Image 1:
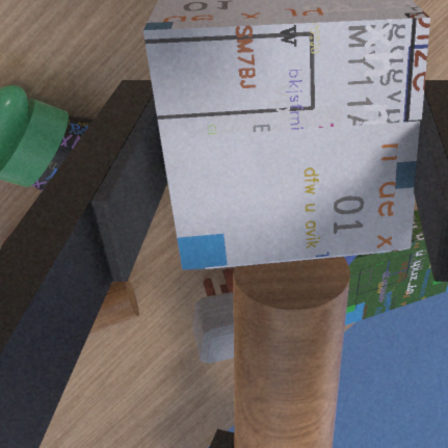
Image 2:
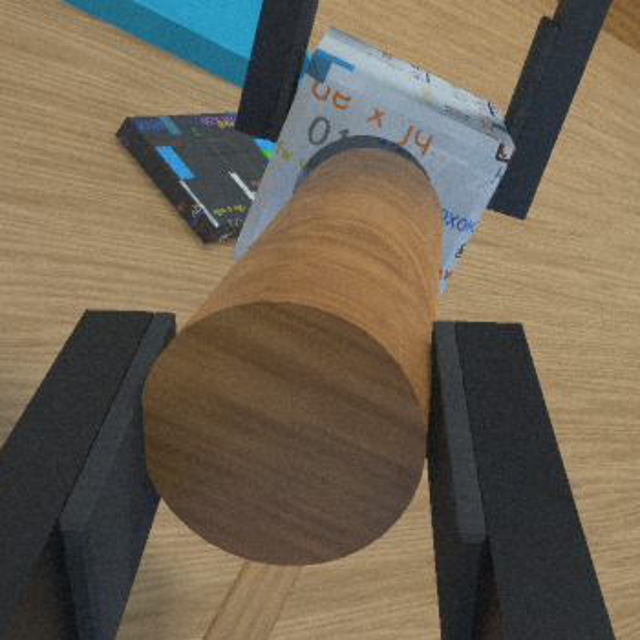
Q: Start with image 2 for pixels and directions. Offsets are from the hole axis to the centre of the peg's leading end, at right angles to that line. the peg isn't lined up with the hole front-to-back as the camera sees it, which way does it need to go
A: back, away from the camera
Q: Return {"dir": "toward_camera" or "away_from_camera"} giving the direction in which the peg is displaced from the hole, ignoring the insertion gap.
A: {"dir": "toward_camera"}
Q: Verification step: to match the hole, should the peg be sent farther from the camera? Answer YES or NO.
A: YES
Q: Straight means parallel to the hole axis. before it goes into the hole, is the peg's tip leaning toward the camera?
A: no
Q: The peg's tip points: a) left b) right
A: b
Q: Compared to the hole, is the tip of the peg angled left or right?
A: Right.
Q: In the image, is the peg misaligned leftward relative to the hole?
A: No
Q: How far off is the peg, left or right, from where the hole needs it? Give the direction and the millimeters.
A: 1.2 mm right
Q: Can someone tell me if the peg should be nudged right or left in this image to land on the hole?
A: It should be nudged left.
